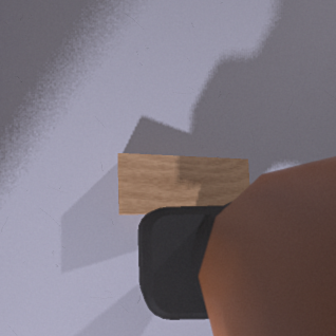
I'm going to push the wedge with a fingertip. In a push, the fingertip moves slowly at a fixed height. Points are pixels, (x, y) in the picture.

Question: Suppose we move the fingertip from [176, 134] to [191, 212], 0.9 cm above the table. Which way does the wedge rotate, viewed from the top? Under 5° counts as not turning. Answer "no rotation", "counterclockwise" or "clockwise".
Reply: clockwise
